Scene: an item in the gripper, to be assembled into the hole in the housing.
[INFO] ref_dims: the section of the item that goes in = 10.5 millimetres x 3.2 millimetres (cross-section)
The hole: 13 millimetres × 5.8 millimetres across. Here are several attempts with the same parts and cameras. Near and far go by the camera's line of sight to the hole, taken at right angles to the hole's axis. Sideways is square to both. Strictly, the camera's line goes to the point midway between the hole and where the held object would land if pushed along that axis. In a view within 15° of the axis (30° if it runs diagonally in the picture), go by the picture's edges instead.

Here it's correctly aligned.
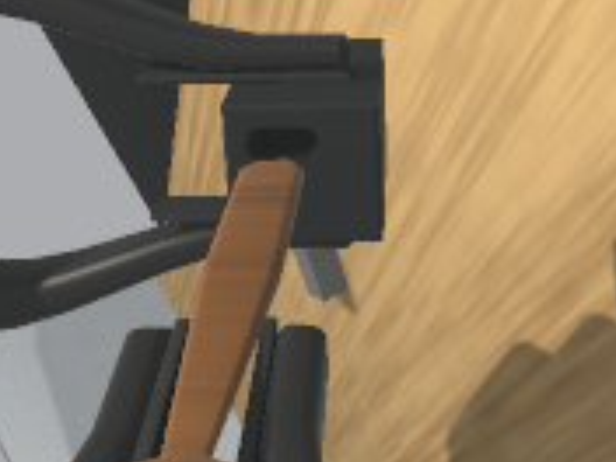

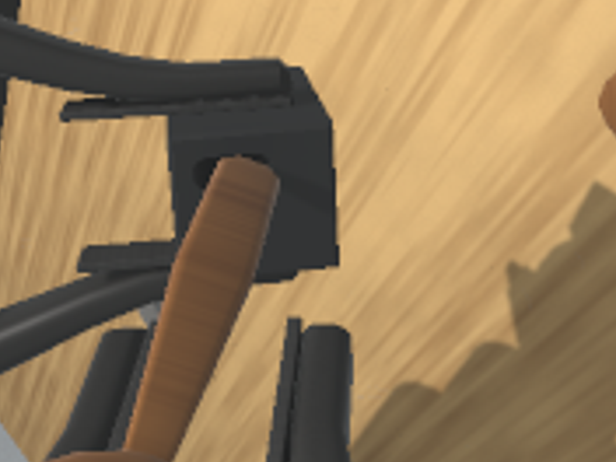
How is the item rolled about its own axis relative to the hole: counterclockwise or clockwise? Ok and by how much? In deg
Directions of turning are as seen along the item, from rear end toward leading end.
clockwise, 22 degrees
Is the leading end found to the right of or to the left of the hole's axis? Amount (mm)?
right, 3.3 mm
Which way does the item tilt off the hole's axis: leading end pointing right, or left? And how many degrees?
right, 13 degrees
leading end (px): [251, 166]
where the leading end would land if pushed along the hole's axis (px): [251, 164]

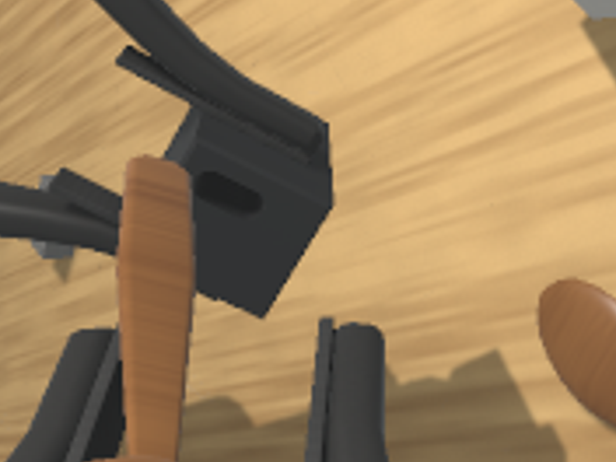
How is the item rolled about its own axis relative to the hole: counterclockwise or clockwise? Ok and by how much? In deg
counterclockwise, 9 degrees
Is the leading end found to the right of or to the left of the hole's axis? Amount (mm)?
left, 12.5 mm
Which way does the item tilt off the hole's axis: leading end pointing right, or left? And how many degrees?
left, 6 degrees
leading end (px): [158, 163]
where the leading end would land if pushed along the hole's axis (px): [165, 143]

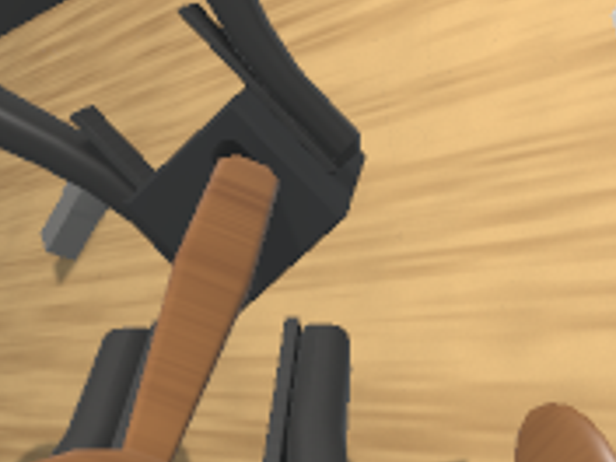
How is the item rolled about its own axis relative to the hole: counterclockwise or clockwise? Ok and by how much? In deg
counterclockwise, 23 degrees
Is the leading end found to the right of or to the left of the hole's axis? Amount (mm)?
right, 1.5 mm
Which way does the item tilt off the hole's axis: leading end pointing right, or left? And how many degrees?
left, 3 degrees
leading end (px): [251, 166]
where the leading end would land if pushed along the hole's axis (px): [252, 164]

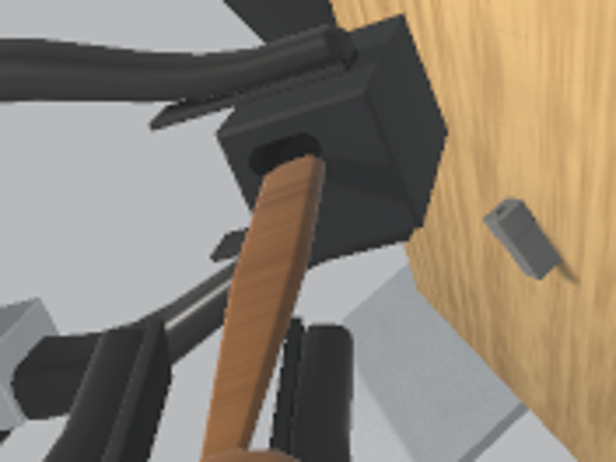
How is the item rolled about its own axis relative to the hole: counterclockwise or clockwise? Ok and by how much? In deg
counterclockwise, 1 degree
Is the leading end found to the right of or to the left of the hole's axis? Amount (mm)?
right, 2.5 mm
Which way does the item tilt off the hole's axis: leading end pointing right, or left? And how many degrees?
left, 6 degrees
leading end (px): [296, 165]
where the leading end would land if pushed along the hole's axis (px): [297, 163]

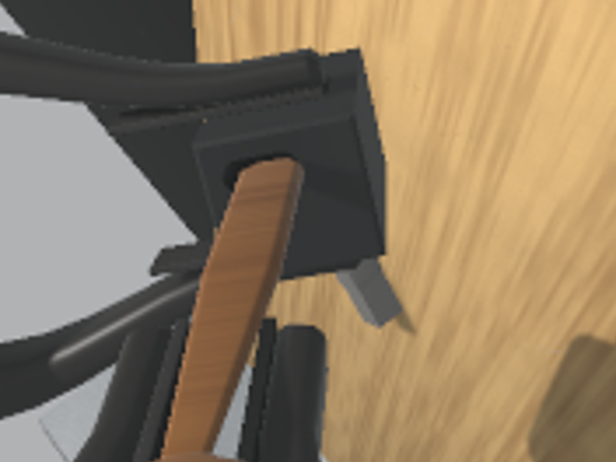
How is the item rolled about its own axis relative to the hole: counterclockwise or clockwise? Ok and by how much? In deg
clockwise, 2 degrees
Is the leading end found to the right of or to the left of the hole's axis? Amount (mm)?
right, 1.8 mm
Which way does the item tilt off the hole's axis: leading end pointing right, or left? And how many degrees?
0 degrees
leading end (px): [274, 165]
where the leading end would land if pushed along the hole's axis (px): [275, 163]

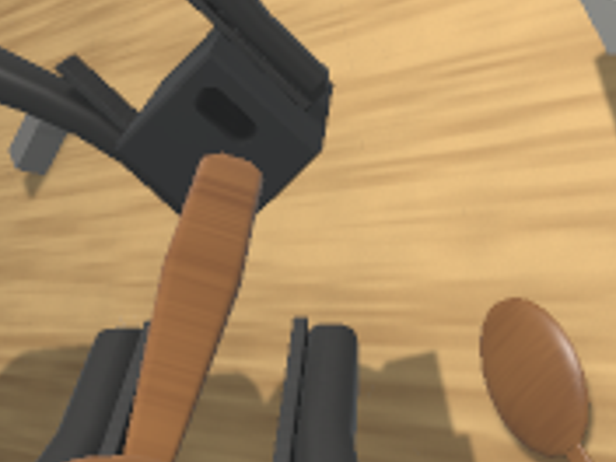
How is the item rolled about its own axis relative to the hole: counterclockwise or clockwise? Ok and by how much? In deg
counterclockwise, 25 degrees
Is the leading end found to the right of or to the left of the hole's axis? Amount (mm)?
right, 4.4 mm
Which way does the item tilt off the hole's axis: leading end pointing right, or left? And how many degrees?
left, 2 degrees
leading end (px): [234, 162]
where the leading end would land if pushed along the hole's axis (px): [248, 126]

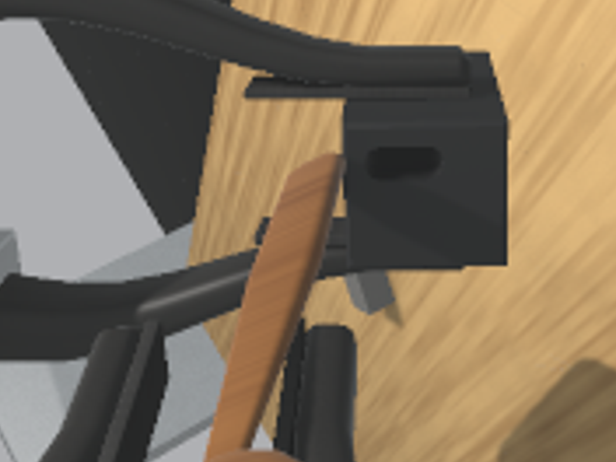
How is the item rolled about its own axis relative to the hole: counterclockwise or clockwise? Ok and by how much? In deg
counterclockwise, 26 degrees
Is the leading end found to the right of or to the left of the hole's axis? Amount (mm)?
left, 13.8 mm
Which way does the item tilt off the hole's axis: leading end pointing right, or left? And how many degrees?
right, 3 degrees
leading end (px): [319, 162]
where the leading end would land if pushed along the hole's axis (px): [319, 161]
